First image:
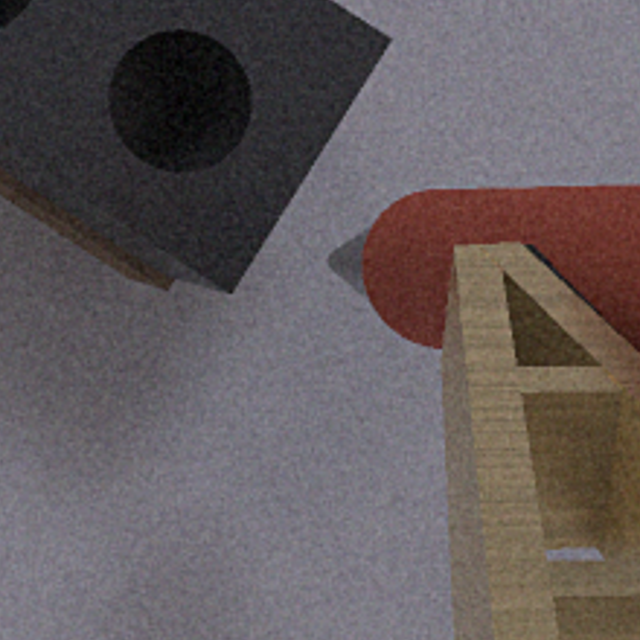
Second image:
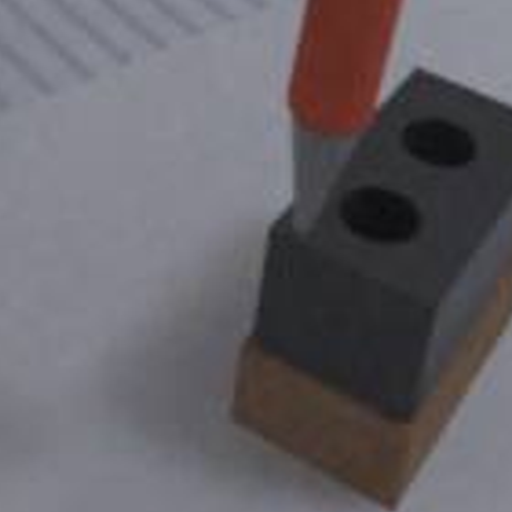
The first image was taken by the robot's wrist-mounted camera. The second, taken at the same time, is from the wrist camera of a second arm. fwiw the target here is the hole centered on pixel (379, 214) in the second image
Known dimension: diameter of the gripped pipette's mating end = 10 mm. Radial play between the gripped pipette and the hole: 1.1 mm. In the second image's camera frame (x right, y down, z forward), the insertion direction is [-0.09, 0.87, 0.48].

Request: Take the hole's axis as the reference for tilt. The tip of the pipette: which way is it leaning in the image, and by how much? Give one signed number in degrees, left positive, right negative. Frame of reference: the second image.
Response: 3°
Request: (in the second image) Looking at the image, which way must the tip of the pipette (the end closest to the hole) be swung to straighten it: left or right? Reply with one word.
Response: right
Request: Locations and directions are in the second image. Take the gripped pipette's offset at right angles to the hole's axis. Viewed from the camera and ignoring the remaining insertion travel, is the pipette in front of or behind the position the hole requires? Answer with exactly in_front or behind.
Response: in_front
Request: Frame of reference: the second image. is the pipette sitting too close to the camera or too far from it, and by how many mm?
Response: too close to the camera, 14 mm
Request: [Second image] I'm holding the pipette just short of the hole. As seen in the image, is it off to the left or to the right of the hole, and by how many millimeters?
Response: To the left, 10 mm
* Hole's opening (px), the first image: (180, 101)
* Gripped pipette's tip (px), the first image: (339, 261)
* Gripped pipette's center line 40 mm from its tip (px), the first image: (564, 277)
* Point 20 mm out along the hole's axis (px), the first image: (249, 98)
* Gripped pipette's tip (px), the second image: (301, 227)
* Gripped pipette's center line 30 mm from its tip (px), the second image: (343, 45)
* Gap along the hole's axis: 6 mm
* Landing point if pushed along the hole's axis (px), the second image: (295, 263)
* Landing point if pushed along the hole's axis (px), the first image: (314, 256)
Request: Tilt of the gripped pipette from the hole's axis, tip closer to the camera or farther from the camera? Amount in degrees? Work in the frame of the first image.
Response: Closer, 1°
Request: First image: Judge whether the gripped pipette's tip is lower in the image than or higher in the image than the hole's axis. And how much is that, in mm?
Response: Lower, 12 mm
